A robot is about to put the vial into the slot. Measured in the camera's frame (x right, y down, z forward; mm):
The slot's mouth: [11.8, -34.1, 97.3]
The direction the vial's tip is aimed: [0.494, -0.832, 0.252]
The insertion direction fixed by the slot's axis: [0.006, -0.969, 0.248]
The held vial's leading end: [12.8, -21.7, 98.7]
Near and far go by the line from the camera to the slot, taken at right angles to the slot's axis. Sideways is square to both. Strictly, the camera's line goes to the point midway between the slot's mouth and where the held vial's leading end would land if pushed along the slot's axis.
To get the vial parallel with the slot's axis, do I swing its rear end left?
no
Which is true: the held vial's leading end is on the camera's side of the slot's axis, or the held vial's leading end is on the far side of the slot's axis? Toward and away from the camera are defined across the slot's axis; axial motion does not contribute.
far side
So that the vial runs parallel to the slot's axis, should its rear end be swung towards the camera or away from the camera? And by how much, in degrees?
6.7 deg away
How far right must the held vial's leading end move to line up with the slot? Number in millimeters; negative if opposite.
-0.5
